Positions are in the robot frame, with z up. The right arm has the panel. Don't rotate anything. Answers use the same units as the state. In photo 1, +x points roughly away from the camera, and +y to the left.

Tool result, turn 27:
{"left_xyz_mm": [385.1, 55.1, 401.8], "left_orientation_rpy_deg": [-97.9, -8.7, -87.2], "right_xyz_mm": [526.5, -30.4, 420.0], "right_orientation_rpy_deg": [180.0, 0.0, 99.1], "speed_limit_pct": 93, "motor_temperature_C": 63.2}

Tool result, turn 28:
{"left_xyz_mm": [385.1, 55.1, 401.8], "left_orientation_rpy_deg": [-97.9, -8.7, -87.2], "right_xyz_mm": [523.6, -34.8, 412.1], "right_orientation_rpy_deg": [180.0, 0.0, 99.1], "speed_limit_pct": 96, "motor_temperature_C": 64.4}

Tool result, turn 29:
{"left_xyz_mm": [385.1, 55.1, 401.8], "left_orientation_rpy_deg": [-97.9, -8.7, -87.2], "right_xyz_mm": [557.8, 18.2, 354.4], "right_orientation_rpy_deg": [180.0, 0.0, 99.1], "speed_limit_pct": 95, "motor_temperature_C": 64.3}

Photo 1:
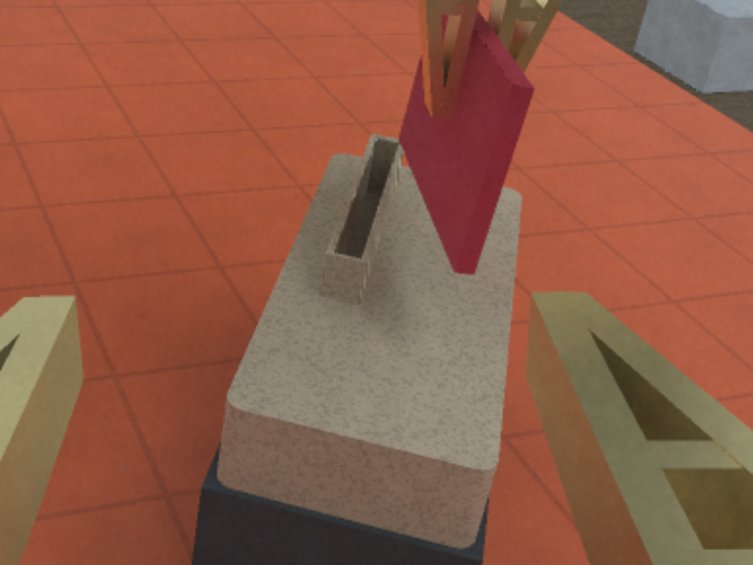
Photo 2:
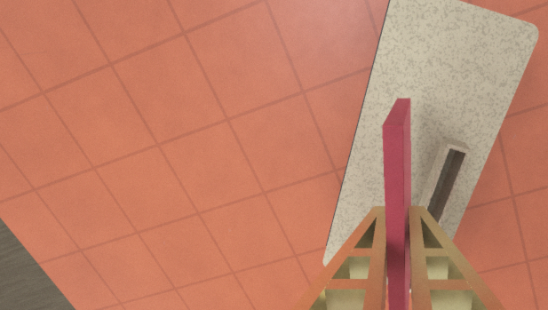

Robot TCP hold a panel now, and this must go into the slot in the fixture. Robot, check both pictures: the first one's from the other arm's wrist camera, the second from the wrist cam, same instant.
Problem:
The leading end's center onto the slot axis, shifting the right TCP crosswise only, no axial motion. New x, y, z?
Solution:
[578.1, 32.4, 354.4]
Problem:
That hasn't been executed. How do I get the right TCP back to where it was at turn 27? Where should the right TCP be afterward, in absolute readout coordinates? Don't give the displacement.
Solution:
[526.5, -30.4, 420.0]
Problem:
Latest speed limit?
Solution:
95%
